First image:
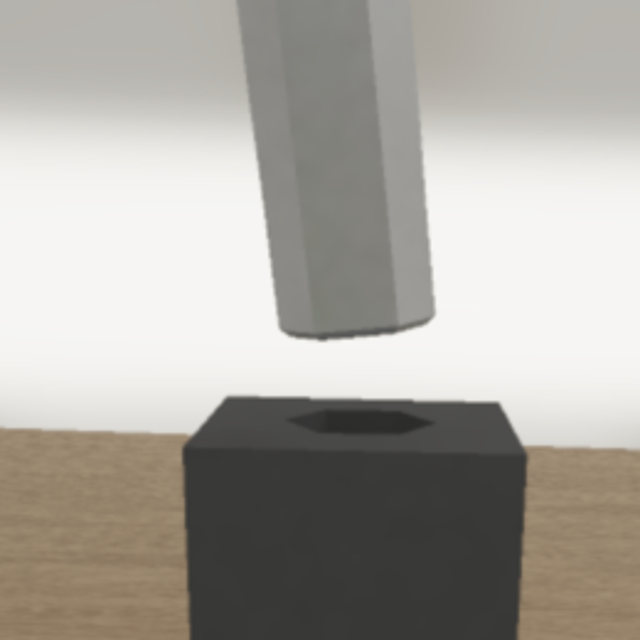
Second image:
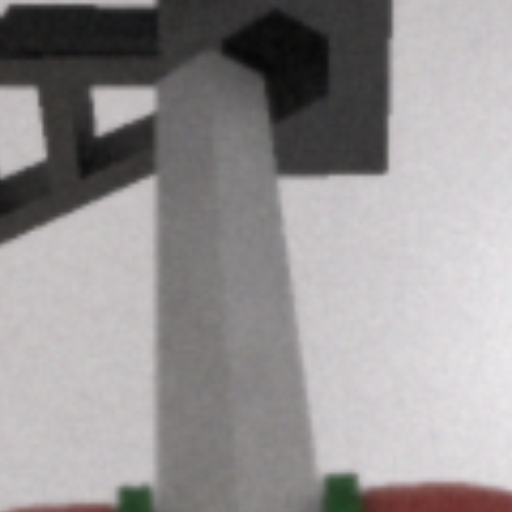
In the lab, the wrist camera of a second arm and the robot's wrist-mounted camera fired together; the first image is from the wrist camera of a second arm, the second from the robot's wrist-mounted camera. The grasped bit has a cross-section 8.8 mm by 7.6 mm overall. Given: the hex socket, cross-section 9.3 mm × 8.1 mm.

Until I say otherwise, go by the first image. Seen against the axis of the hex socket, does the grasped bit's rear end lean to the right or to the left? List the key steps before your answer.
Tip at (358, 332)
10 mm back along its center line: (338, 140)
If it were straight, that would be at (360, 140)
The difference has a component of 21.8 px to the left
At about 18.99 px/mm, that's 21.8 / 18.99 = 1.1 mm
Its rear end leans asin(1.1 / 10) = 6° that way, so its tip points to the right
Answer: Left
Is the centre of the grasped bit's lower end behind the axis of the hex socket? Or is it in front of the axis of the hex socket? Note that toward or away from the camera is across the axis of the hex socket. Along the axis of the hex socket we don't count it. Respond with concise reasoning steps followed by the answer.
The first image: tip at (358, 332), hex socket at (360, 421)
The second image: tip at (211, 106), hex socket at (275, 67)
Let g be the gap along the axis, d the offset away from the first image's camera, and s the offset to the right in the first image
s ≈ -0.2 mm
In the first image it looks 4.9 mm out along the axis: 0.98 g + 0.18 d = 4.9
In the second image it looks -5.0 mm across the axis (right is positive): 1.0 d - 0.07 s = -5.0
Solving: g = 5.9 mm, d = -5.0 mm
Answer: In front
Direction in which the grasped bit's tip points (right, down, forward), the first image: [0.08, 0.95, 0.30]
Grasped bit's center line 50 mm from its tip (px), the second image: (235, 462)
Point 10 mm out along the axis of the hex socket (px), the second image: (283, 130)
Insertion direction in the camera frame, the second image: [-0.06, -0.65, 0.75]
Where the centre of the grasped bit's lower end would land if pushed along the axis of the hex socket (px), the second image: (209, 69)
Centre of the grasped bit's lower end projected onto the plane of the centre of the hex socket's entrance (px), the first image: (357, 437)
